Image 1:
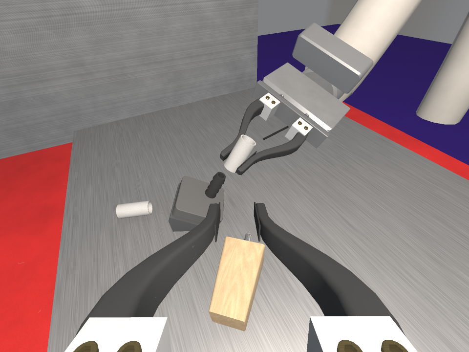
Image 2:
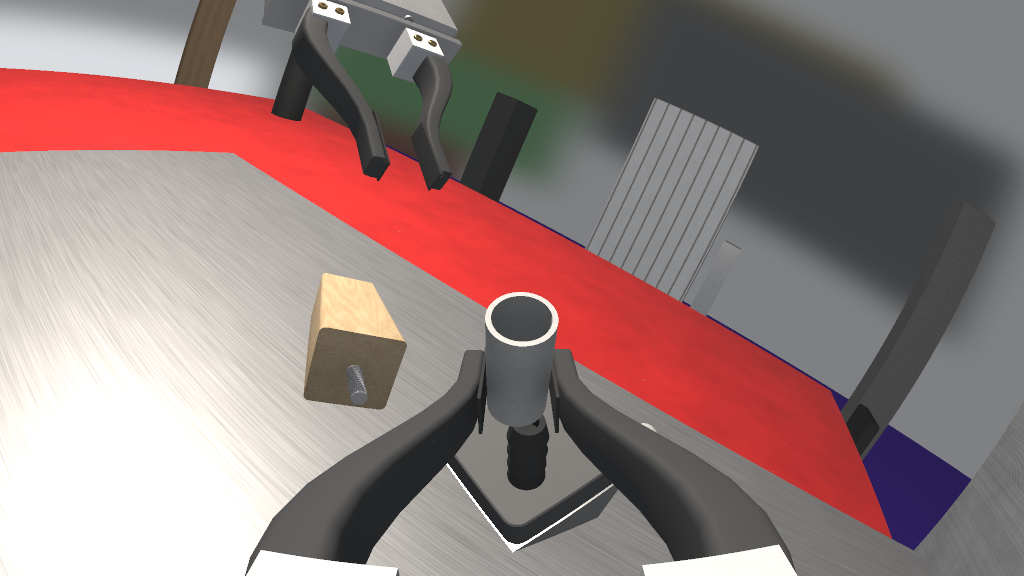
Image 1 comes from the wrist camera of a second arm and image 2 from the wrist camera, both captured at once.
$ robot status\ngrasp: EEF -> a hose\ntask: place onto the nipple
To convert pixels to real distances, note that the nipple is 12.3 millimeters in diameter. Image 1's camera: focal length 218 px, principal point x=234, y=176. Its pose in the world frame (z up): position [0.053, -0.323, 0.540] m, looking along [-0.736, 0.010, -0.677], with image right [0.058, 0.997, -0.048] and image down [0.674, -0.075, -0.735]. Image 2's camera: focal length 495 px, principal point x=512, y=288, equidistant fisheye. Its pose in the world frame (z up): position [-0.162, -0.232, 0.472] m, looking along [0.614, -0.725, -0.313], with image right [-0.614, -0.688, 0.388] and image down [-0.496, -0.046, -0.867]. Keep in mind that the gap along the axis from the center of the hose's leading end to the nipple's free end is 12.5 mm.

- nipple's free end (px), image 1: x=221, y=175
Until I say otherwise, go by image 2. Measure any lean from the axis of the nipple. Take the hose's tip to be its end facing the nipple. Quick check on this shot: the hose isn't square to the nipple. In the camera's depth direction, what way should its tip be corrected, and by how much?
Toward the camera, 7°
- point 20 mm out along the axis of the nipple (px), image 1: x=229, y=160
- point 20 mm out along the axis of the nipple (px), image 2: x=530, y=372
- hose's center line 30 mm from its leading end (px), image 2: x=521, y=323
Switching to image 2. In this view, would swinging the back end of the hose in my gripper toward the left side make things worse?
No
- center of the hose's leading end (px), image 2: x=516, y=401
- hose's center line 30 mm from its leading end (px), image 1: x=247, y=141
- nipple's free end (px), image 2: x=528, y=421
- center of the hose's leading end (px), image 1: x=231, y=167
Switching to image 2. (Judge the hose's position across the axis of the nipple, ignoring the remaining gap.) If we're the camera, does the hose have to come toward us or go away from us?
away from us
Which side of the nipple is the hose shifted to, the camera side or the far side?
The camera side, 3.3 mm.
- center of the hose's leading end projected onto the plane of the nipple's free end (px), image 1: x=225, y=176
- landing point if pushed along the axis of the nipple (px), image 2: x=516, y=430
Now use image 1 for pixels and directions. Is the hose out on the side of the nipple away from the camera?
Yes
